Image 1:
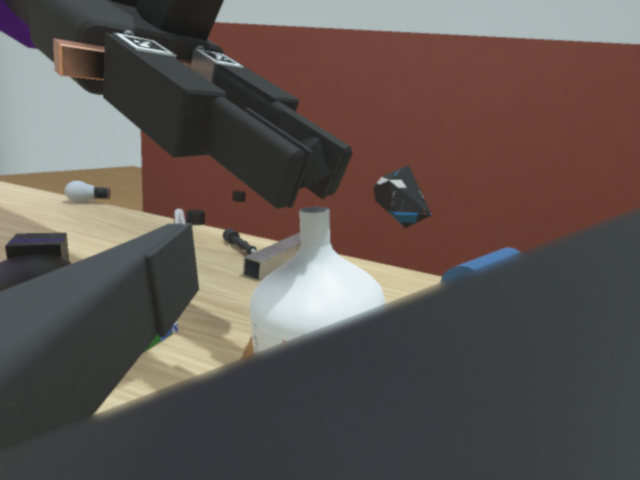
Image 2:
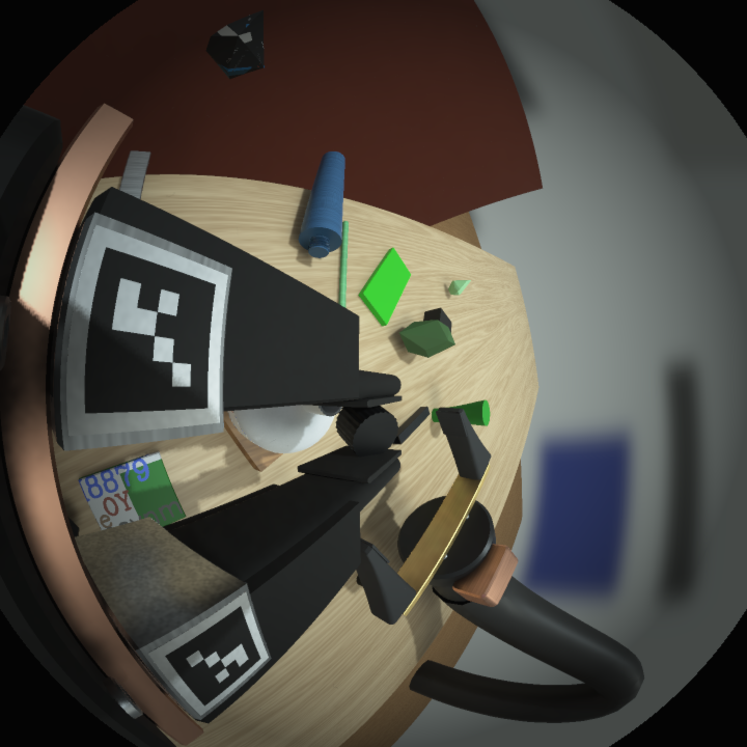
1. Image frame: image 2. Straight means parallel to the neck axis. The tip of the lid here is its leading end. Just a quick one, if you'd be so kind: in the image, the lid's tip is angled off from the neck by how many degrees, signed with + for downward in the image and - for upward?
-22°
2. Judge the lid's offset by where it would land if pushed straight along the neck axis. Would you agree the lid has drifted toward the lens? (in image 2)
No
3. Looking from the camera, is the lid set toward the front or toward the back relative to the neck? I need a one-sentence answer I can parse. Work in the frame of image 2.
It is set toward the back.
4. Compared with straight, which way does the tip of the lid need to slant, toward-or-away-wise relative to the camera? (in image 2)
Toward the camera
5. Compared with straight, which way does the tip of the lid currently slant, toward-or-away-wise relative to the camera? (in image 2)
Away from the camera
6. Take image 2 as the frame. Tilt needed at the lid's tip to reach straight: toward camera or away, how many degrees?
Toward, 5°
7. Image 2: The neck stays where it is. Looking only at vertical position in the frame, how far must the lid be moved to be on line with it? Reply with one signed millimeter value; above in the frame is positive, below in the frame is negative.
+6 mm
